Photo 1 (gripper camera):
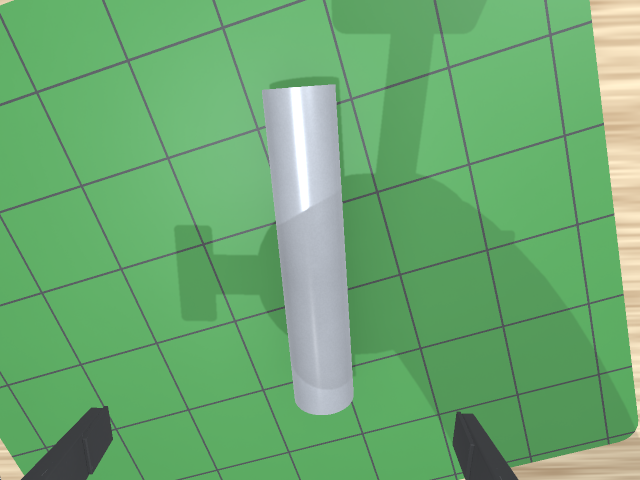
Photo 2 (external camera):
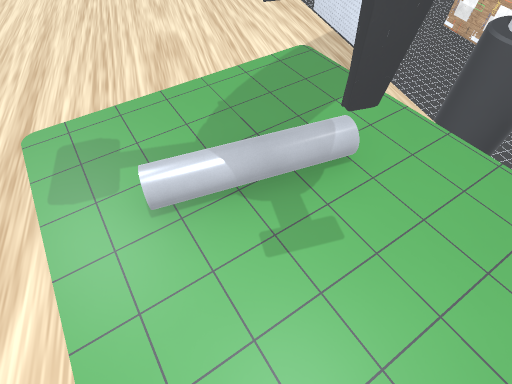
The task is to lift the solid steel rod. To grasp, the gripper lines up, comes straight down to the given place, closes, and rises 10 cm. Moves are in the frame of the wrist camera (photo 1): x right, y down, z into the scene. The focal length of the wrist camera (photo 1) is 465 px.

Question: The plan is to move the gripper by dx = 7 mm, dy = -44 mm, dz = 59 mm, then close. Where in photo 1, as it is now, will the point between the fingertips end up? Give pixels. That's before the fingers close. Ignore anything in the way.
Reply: [308, 269]

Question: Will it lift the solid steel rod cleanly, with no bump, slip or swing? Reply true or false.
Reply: false
